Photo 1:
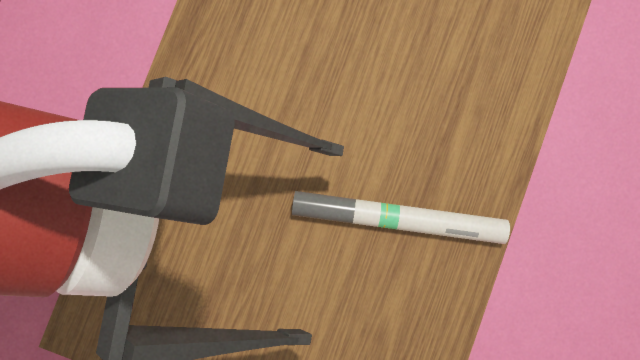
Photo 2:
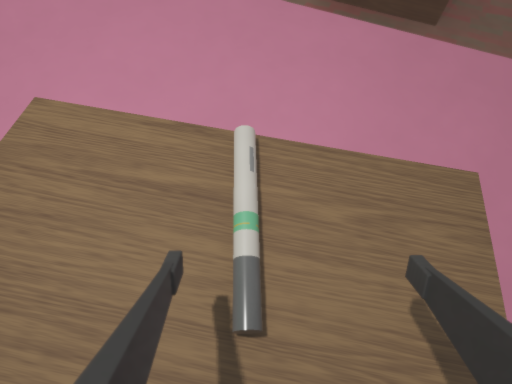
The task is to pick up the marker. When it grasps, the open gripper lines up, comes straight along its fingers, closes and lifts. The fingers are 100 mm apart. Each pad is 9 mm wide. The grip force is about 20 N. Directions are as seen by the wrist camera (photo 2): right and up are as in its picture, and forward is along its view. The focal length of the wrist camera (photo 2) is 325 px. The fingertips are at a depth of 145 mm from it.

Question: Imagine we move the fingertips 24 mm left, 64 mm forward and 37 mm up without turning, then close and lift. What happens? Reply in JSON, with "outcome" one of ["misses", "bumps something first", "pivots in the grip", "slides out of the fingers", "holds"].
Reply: {"outcome": "slides out of the fingers"}

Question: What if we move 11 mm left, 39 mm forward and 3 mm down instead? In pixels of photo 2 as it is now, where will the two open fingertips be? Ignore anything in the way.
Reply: (179, 251) and (356, 254)

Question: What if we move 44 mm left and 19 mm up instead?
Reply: (83, 217) and (308, 222)

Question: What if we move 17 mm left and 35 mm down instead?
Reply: (144, 340) and (368, 343)

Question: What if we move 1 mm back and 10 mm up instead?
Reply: (182, 239) and (407, 244)

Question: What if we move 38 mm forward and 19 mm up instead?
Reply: (198, 212) and (375, 216)

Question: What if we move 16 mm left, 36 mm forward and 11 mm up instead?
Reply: (168, 227) and (347, 231)
